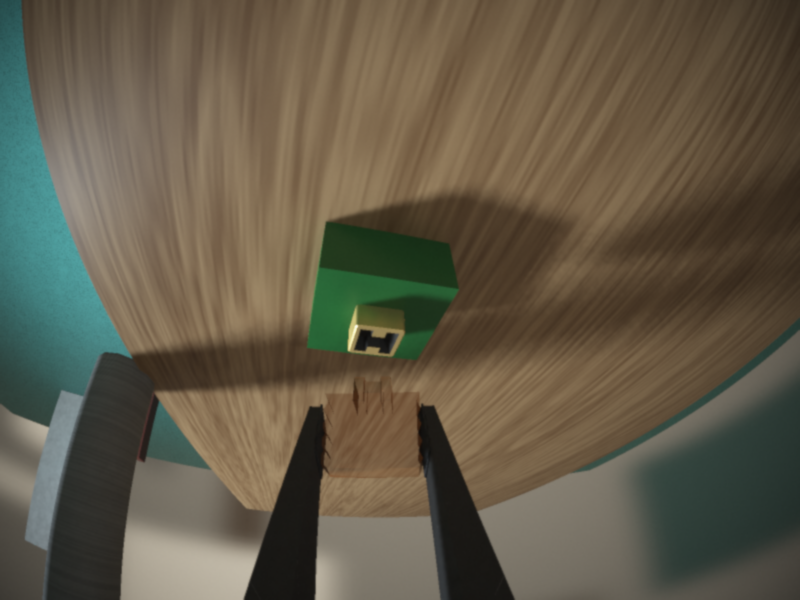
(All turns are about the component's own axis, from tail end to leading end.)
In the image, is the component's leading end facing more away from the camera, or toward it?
away
